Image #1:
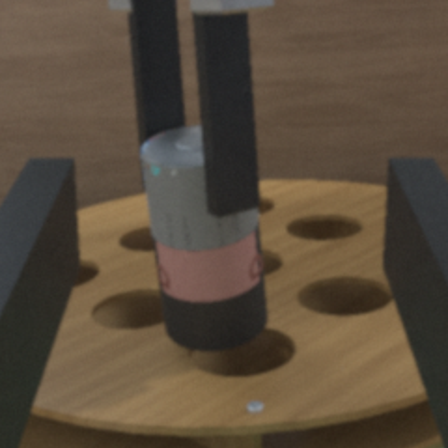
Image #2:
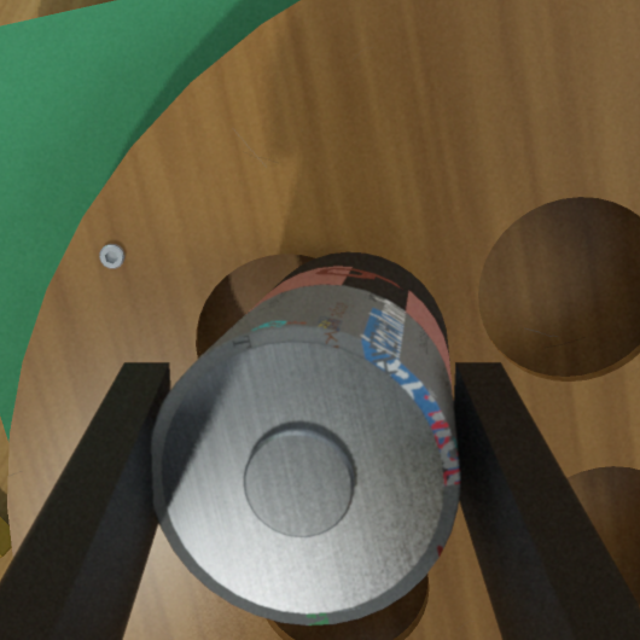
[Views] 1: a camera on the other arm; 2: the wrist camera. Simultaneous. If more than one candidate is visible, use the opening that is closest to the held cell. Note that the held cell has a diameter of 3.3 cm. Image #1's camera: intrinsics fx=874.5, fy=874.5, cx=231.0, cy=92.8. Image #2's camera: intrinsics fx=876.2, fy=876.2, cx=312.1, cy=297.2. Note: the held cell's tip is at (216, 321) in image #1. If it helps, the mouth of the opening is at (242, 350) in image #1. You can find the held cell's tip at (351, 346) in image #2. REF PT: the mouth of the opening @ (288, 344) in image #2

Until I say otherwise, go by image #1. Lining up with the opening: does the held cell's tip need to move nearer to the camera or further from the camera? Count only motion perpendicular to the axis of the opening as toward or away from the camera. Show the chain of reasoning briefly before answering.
Image #1: leading end at (216, 321), opening at (242, 350)
Image #2: leading end at (351, 346), opening at (288, 344)
Let g be the gap along the axis, d the offset away from image #1's camera, and s the offset to the right in image #1
s ≈ -7.3 mm
In image #1 it looks 9.3 mm out along the axis: 0.89 g + 0.45 d + 0.01 s = 9.3
In image #2 it looks 10.7 mm across the axis (right is positive): 0.93 d - 0.37 s = 10.7
Solving: g = 6.2 mm, d = 8.6 mm
=> nearer
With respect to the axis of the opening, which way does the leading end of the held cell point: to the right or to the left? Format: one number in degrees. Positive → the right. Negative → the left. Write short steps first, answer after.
Leading end at (216, 321)
50 mm back along its center line: (199, 178)
If it were straight, that would be at (204, 169)
The difference has a component of 5.4 px to the left
At about 3.29 px/mm, that's 5.4 / 3.29 = 1.6 mm
Its tail end leans asin(1.6 / 50) = 2° that way, so its leading end points to the right
=> 2
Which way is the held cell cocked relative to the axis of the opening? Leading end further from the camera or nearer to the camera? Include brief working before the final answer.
If it were straight, the held cell would be seen about 65° from end-on
It's seen about 57° from end-on
Its tail end leans 65 - 57 = 8° nearer to the camera, so its leading end points further from the camera
=> further
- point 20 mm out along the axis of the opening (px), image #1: (237, 289)
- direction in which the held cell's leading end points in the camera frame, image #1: [0.10, 0.94, 0.32]
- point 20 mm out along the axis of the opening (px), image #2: (281, 386)
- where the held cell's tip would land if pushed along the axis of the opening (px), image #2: (350, 335)
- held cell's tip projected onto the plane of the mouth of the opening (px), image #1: (218, 339)
